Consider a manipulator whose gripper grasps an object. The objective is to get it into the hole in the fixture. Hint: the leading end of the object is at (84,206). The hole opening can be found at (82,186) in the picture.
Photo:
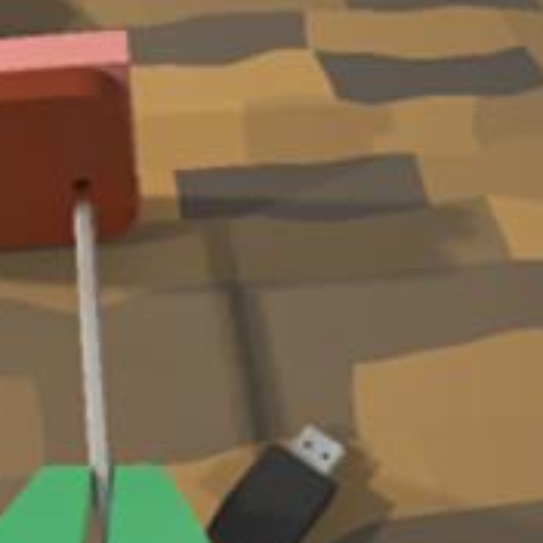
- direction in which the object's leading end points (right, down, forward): [-0.10, -0.77, 0.63]
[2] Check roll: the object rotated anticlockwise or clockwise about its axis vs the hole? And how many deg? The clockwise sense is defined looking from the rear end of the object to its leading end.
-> Unclear from this view: probably between 40 degrees clockwise and 18 degrees anticlockwise. I'd look again from closer, or from another side.
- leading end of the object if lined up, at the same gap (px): (81,199)
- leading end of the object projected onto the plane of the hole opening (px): (84,193)
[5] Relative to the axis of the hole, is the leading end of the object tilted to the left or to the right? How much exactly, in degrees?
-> left, 3 degrees
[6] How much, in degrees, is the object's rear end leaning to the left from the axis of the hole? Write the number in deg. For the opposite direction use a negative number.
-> -3
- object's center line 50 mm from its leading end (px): (101,463)
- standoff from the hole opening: 0.0031 m
